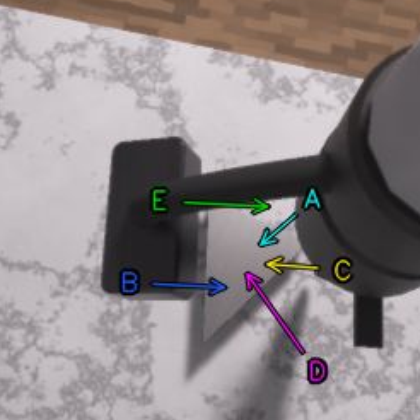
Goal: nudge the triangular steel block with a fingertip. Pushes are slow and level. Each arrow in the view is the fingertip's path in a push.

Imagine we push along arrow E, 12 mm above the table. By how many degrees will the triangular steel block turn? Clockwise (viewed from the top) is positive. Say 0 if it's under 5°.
44

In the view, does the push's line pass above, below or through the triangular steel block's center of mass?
Above it

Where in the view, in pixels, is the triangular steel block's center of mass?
(238, 263)

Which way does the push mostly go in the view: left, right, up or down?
right
